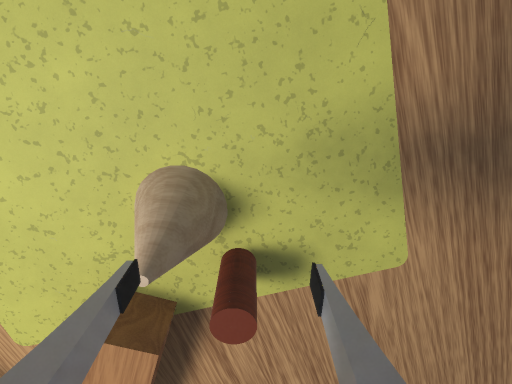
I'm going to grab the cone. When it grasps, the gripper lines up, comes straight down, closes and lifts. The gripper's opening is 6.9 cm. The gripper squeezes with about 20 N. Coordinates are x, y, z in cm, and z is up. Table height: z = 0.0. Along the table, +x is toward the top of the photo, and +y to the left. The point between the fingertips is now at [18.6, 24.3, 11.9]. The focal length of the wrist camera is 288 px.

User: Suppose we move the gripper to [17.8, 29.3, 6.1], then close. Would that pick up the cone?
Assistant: No.

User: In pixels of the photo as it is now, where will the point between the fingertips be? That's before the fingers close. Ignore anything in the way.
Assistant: [152, 223]

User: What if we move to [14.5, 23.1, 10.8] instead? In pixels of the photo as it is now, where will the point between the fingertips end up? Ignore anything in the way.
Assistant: [255, 328]

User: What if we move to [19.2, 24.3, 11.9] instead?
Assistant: [224, 260]

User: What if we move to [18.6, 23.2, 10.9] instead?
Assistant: [252, 257]
